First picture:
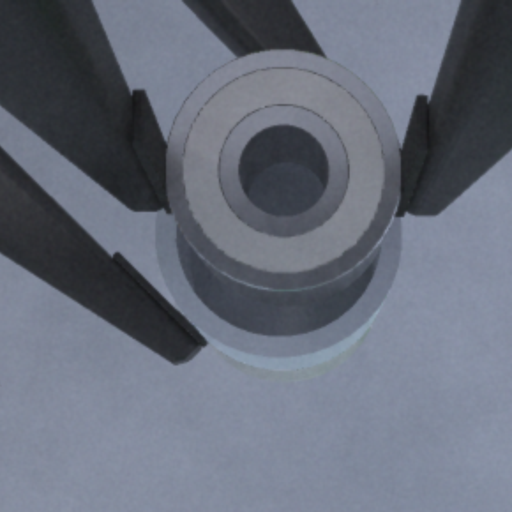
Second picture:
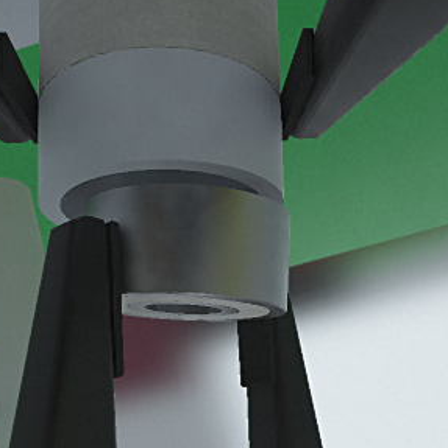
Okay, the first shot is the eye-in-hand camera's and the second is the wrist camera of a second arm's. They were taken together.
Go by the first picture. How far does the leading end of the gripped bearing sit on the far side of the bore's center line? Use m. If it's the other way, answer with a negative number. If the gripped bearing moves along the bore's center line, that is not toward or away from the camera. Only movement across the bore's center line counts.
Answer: 0.006
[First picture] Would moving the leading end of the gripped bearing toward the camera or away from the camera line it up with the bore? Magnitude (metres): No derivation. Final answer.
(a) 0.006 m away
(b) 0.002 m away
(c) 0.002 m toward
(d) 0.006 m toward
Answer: d
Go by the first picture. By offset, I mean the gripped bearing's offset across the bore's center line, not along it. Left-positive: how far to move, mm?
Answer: 2 mm
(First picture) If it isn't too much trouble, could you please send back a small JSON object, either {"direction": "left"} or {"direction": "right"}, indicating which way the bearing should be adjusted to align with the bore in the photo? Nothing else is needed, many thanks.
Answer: {"direction": "left"}
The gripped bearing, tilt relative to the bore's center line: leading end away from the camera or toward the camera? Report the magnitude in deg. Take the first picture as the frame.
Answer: 5° away
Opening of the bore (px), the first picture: [279, 234]
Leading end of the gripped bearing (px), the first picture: [287, 202]
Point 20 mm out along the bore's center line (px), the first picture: [275, 199]
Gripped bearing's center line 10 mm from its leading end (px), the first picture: [285, 187]
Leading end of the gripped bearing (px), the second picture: [187, 217]
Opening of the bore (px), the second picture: [162, 209]
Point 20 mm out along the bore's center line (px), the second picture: [163, 300]
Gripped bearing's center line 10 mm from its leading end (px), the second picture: [185, 263]
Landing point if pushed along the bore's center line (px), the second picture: [187, 204]
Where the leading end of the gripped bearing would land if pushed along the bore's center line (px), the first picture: [287, 206]
